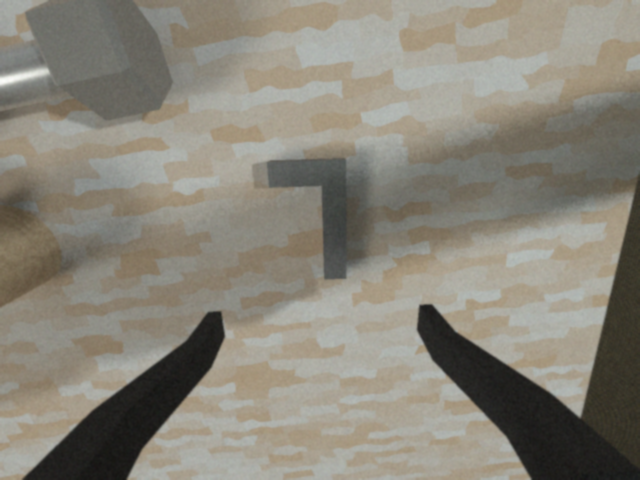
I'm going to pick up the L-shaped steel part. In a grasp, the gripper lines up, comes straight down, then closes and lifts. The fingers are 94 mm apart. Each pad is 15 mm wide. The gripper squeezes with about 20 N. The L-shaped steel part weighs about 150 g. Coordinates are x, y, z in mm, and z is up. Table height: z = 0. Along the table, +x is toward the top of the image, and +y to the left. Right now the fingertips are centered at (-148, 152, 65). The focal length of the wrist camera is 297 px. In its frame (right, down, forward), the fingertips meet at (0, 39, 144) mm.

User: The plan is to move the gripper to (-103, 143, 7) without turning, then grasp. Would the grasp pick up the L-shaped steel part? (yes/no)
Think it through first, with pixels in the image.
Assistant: Open fingertips: (256, 204) and (409, 199)
Their height above the table: 7 mm
Way in: clear.
The fingers overlap it by 6 mm from their tips.
Width at the pads: 14 mm
Once gripped, the pads press on it head-on.
Weight: about 150 g
Center of mass: (323, 207), 7 mm horizontally from the middle of where it's gripped
The pads can hold that.
Answer: yes

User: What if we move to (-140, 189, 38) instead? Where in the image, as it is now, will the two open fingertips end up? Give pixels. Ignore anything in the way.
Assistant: (168, 282) and (337, 277)

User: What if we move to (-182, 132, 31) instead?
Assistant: (277, 336) and (426, 331)
